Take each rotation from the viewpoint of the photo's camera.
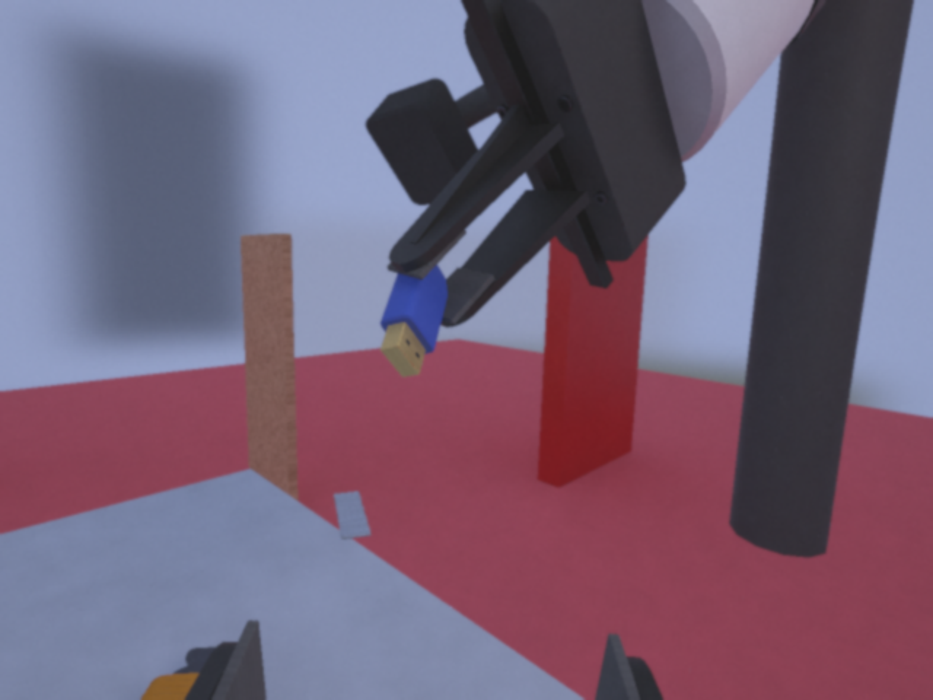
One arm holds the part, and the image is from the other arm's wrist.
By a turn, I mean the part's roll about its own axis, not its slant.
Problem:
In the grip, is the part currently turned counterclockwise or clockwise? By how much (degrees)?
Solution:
Clockwise, 4°
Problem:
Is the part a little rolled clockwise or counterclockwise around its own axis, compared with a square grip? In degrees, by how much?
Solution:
Clockwise, 4°
